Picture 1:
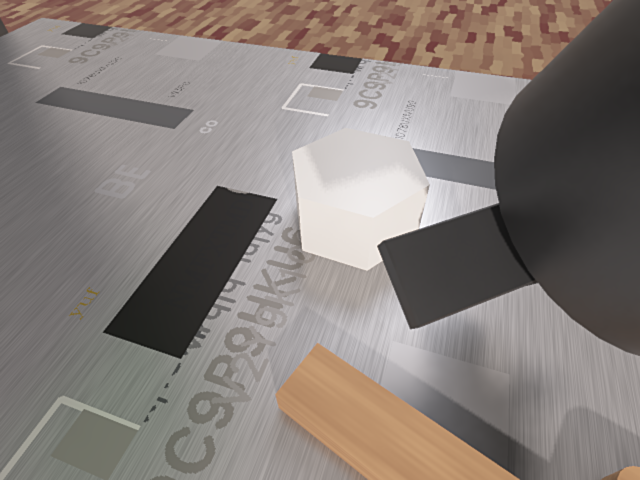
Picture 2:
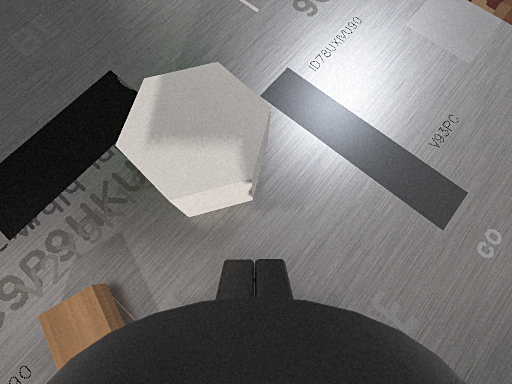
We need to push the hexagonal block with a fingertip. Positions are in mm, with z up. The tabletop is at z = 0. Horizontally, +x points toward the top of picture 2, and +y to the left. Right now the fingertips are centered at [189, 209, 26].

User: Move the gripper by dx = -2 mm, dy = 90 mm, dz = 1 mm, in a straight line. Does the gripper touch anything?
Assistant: No.

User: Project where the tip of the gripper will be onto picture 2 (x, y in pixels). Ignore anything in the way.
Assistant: [41, 284]

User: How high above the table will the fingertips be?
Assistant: 27 mm
